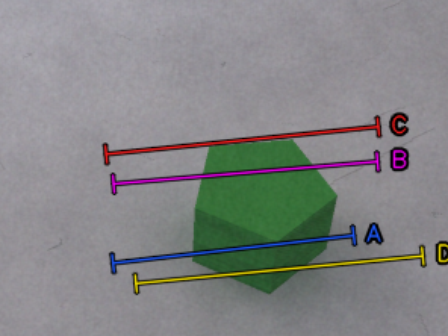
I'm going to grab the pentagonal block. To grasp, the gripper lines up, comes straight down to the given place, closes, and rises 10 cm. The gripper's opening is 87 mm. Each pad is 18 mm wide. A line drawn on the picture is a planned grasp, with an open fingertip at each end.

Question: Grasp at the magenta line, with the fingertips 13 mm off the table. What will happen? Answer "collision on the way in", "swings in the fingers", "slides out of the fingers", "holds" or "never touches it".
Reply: holds
